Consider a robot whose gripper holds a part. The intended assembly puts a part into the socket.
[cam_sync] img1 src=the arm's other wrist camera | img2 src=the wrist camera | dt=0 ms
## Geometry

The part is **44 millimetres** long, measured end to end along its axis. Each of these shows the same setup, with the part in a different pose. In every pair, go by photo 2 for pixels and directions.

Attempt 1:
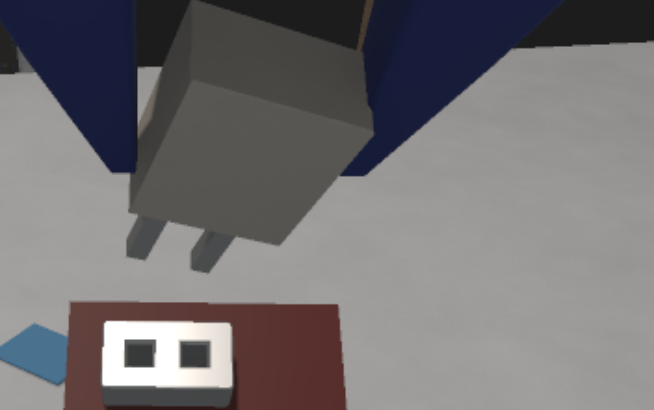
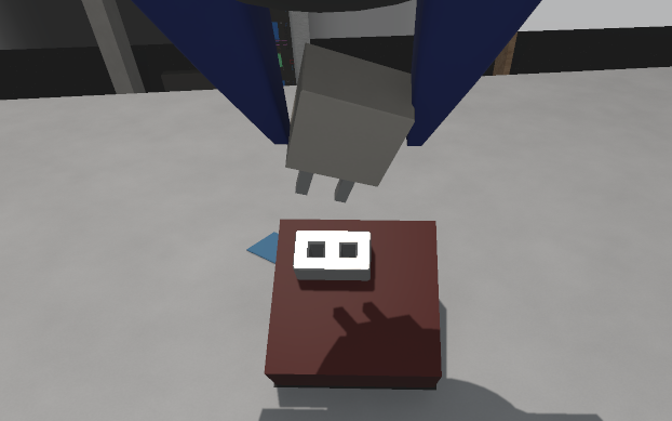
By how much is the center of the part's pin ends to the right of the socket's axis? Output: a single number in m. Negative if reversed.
-0.0003

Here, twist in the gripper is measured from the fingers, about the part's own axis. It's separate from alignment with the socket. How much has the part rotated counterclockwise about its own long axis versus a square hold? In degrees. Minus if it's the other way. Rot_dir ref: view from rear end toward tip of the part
0

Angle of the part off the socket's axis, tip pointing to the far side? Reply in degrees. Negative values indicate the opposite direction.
6

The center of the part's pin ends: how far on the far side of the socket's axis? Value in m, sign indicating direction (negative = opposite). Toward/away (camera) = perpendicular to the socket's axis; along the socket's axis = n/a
0.0023

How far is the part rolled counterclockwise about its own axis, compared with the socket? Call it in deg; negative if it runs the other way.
0

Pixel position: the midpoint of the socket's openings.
(332, 249)

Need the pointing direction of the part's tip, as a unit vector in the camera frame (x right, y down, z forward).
[-0.30, 0.28, 0.91]

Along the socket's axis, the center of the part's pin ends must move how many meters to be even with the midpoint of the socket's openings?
0.0313 m

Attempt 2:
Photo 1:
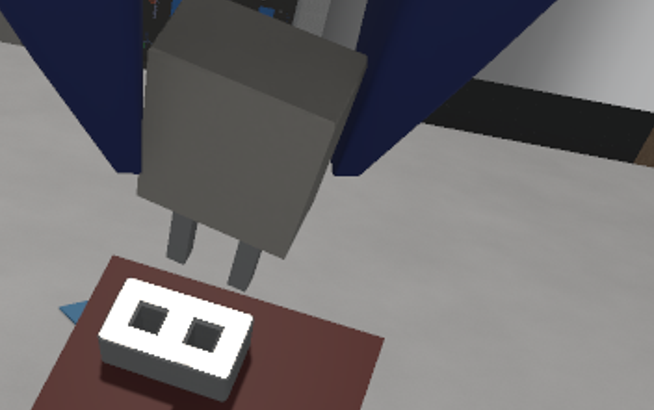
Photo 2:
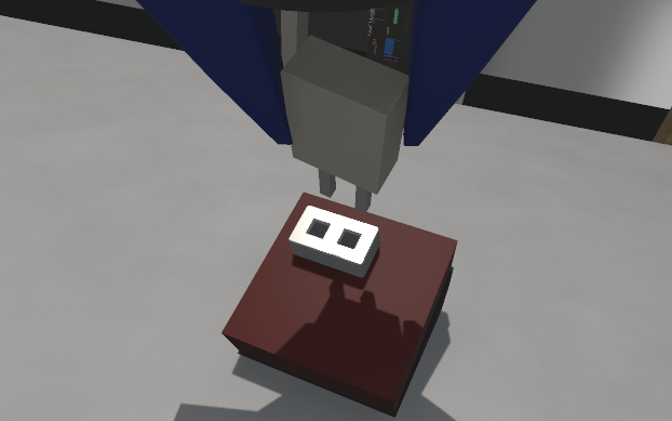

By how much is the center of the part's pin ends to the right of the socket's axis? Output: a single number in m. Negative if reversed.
0.0058

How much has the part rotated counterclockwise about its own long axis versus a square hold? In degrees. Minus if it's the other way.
-25

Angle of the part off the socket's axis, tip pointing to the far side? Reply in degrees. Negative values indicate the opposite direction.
4

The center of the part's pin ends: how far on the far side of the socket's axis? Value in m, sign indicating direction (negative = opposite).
-0.0021

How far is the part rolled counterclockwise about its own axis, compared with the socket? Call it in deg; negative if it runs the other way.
-3

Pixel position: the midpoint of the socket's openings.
(333, 233)

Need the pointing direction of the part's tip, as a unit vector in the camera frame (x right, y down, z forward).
[-0.06, 0.35, 0.93]

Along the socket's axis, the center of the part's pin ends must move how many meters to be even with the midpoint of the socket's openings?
0.0194 m

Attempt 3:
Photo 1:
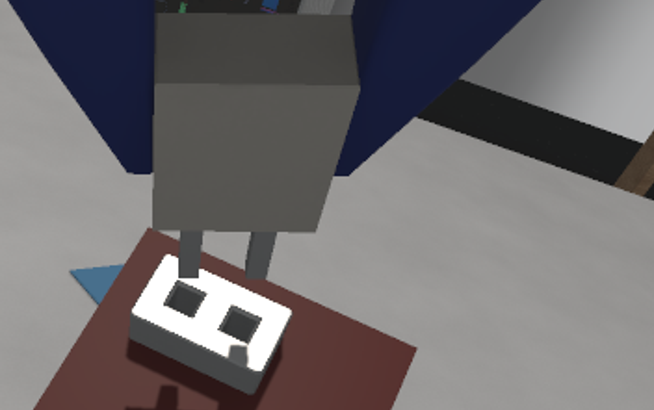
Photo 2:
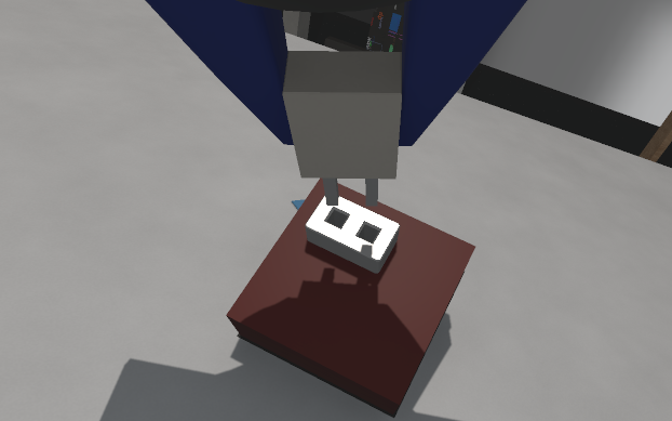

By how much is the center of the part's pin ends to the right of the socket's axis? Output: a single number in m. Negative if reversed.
-0.0003

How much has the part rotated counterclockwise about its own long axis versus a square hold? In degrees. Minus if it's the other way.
0

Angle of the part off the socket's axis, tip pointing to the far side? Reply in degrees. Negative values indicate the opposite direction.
-2

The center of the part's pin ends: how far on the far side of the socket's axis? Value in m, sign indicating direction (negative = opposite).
-0.0006

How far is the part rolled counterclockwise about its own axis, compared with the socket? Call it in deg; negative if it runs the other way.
26

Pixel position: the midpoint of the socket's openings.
(352, 224)

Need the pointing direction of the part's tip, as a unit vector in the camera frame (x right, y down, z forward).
[0.00, 0.38, 0.93]

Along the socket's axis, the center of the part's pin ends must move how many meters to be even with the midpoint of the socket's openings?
0.0140 m

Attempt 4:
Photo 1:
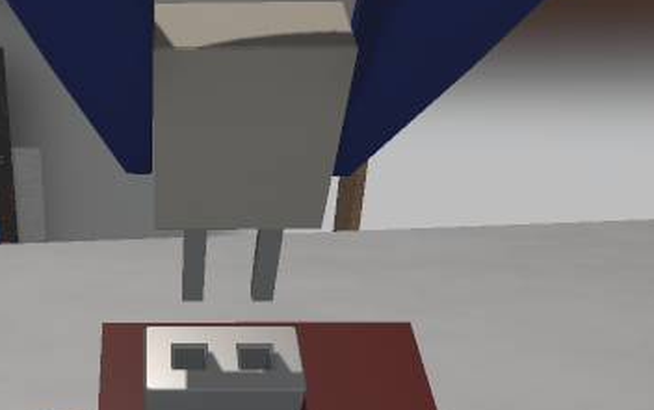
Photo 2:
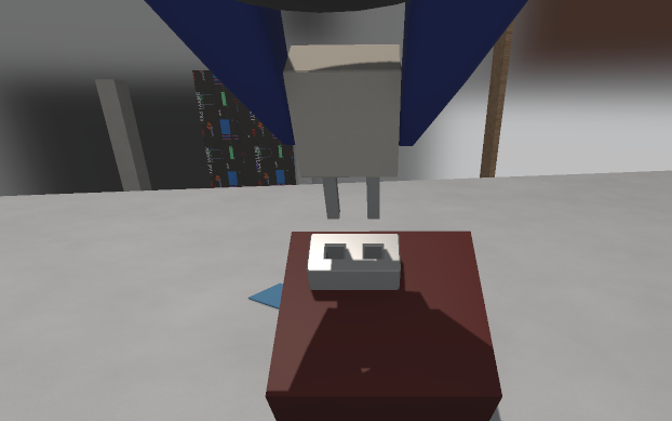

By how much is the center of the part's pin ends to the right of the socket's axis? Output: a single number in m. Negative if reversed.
0.0004

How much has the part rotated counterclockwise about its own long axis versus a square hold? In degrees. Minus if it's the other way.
0

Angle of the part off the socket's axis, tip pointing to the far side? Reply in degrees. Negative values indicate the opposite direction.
0

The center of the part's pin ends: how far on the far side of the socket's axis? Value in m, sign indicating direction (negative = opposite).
0.0049

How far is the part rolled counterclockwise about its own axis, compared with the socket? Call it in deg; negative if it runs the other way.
-1

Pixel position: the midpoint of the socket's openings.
(354, 251)

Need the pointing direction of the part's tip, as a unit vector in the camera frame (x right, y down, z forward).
[0.02, 0.59, 0.80]

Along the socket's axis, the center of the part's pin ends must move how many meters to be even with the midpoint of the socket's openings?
0.0102 m

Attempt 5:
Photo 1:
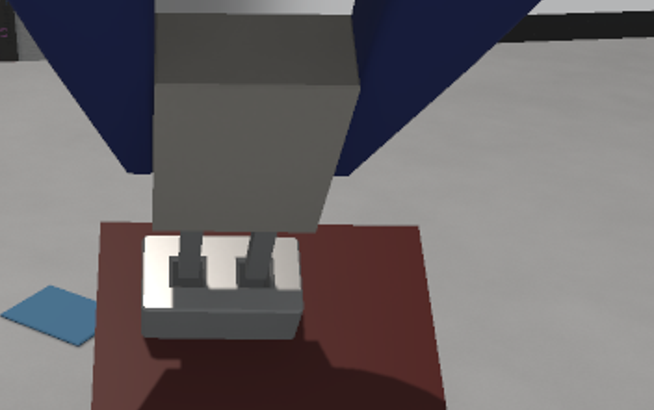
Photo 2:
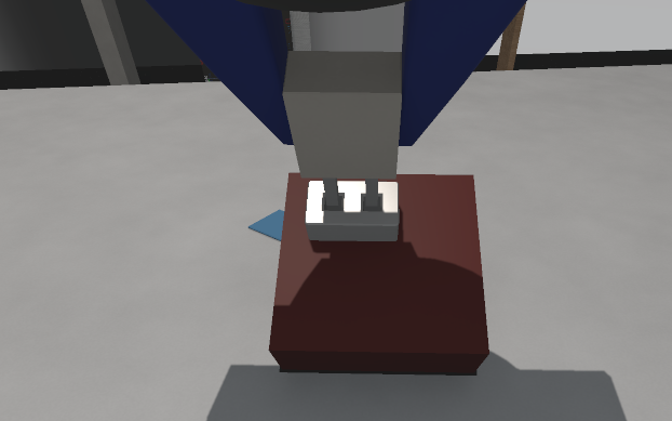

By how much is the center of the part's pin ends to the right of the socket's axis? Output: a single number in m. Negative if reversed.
0.0000

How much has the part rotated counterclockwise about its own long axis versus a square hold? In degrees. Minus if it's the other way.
0

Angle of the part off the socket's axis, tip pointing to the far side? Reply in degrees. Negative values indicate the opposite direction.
0

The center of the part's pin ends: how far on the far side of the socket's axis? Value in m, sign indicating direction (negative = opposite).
0.0000

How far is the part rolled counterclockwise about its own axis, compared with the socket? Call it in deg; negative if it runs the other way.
0

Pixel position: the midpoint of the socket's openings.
(352, 201)

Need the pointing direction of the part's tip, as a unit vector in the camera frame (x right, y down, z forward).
[0.00, 0.38, 0.93]

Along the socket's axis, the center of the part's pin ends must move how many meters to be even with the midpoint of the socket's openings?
0.0004 m

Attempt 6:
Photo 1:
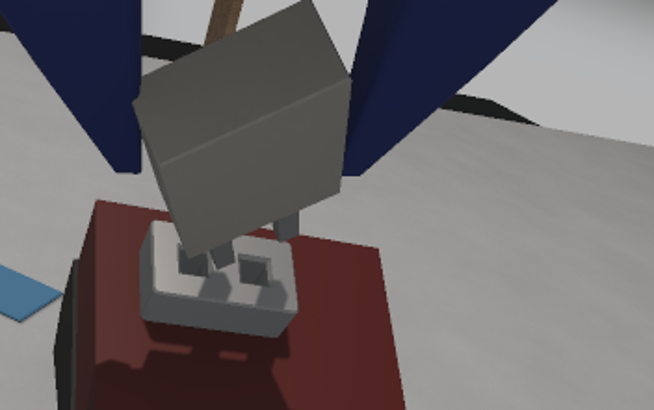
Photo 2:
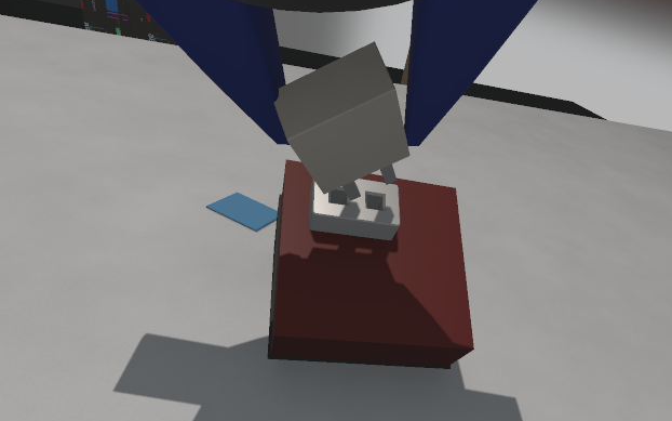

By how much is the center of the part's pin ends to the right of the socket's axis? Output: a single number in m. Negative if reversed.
0.0027

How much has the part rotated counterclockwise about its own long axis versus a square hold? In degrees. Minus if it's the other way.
21

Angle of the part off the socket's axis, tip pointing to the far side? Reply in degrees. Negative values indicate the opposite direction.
21

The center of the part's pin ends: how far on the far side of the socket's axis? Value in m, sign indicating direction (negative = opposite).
0.0012

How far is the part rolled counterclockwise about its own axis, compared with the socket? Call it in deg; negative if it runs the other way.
19

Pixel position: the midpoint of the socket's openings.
(357, 198)

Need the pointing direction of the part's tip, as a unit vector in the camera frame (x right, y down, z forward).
[0.20, 0.16, 0.97]

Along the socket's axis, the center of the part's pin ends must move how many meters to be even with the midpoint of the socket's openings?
0.0065 m
